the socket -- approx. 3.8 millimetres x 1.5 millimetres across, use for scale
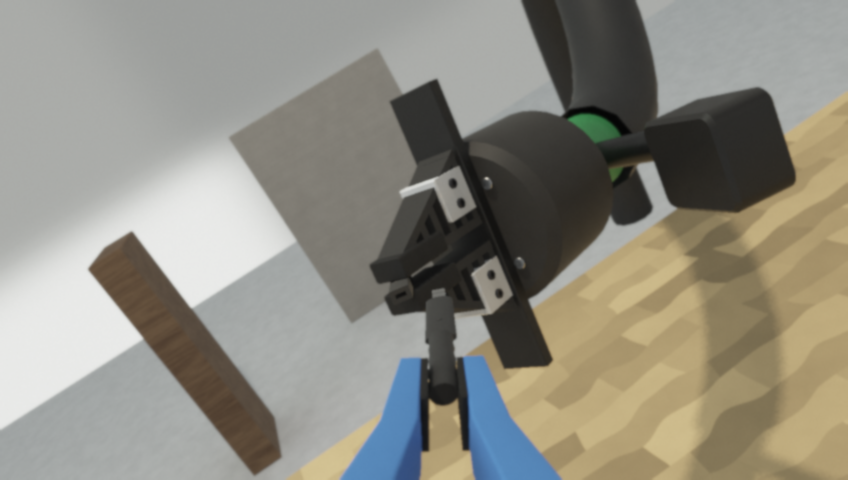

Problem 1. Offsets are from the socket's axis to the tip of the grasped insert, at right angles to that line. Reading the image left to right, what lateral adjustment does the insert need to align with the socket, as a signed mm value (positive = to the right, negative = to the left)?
-11.6 mm
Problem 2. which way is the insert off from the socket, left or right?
right
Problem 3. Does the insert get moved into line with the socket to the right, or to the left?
left
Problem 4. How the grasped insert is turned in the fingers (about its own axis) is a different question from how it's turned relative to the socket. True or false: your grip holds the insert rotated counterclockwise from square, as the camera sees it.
True
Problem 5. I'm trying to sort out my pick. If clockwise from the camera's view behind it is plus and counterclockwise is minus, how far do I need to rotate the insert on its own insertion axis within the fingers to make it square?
8°
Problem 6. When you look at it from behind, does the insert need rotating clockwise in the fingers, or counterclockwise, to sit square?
clockwise
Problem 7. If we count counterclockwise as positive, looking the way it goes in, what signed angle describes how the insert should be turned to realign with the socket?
13°
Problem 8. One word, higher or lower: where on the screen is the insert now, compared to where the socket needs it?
higher
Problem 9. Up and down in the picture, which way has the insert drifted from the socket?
Up
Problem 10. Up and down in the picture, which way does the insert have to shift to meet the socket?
Down
